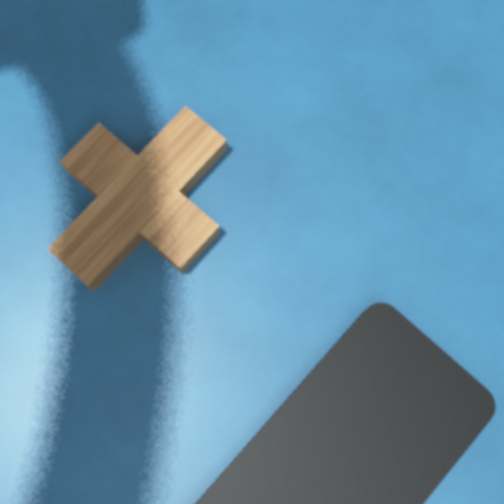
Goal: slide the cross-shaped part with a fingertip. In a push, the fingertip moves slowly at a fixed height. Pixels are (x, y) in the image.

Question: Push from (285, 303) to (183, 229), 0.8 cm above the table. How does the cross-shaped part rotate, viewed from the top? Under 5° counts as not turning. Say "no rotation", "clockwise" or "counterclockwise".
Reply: no rotation
